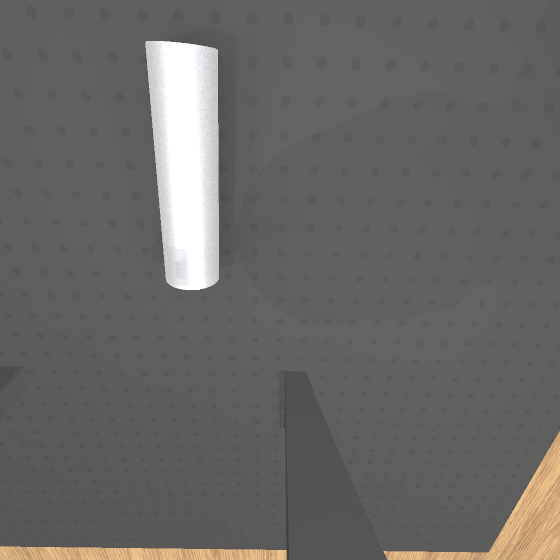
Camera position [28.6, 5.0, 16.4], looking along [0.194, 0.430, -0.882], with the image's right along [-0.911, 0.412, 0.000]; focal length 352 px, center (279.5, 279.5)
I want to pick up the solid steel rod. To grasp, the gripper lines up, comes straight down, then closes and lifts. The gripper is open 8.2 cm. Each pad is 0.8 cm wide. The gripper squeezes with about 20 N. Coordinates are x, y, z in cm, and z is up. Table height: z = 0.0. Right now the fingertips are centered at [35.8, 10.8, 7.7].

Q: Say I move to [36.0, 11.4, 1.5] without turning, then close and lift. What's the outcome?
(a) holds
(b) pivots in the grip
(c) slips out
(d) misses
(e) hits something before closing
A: d

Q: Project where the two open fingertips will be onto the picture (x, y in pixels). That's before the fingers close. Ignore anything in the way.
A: [114, 293] and [281, 296]

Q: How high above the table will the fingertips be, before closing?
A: 1.5 cm
